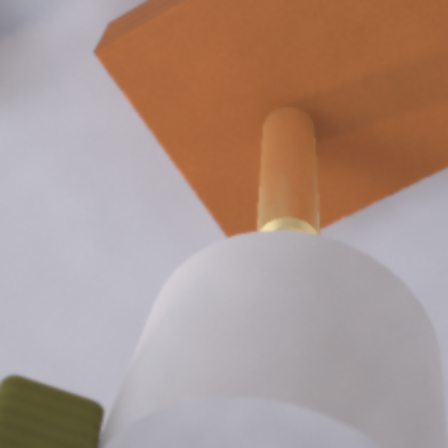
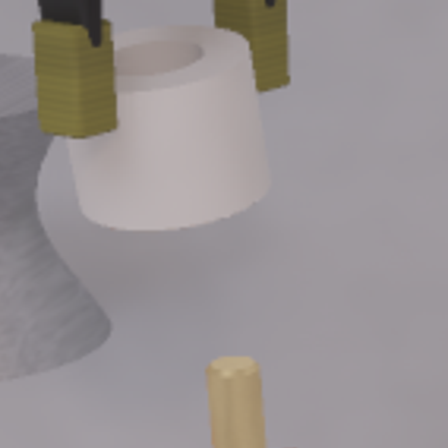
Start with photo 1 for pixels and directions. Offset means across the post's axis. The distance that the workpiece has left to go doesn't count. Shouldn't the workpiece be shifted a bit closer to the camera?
No

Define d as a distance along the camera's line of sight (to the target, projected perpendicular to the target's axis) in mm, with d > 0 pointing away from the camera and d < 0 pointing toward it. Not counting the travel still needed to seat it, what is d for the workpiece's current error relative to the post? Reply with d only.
-6

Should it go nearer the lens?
No

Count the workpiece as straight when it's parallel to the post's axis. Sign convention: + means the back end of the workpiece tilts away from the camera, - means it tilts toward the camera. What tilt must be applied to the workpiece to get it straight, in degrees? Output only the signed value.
+3

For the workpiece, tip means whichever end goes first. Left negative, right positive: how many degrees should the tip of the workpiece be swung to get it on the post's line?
-6°

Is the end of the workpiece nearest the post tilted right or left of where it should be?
right
